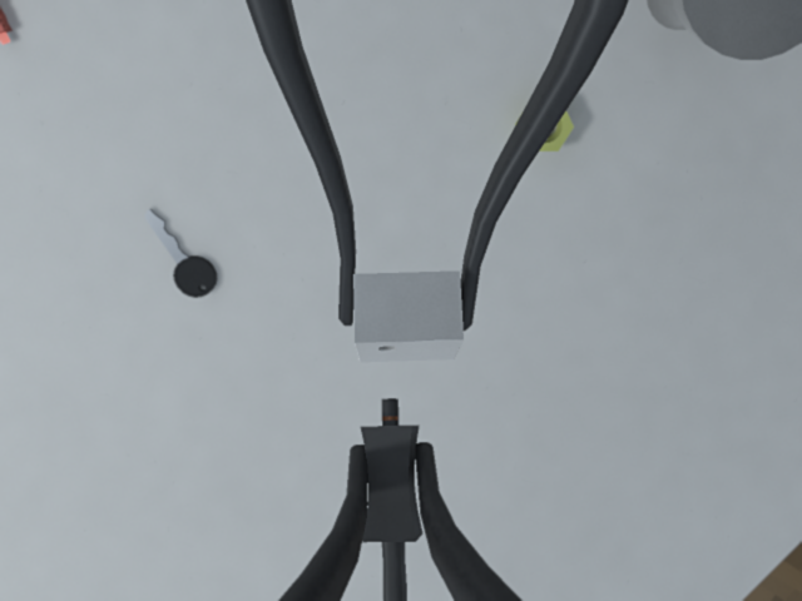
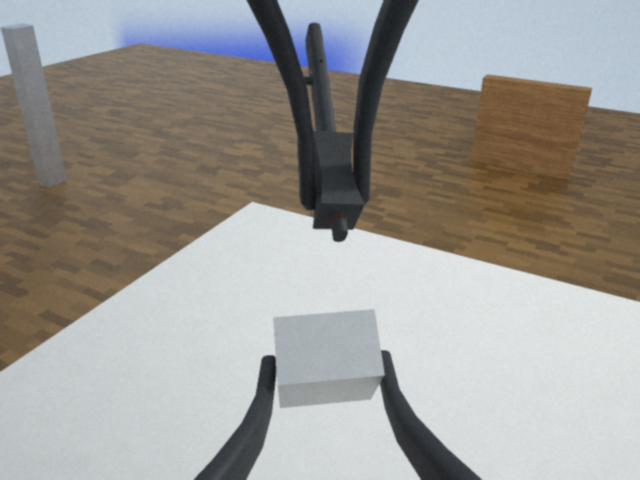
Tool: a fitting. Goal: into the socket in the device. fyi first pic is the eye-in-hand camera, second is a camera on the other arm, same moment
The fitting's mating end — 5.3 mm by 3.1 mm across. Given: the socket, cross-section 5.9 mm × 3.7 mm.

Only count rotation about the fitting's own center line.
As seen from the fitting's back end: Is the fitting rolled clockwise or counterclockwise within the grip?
counterclockwise
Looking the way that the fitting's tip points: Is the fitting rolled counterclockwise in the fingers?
yes
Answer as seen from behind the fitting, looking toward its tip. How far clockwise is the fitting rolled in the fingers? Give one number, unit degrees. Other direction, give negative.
-10
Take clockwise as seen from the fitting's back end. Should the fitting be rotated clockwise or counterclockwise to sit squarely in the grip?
clockwise
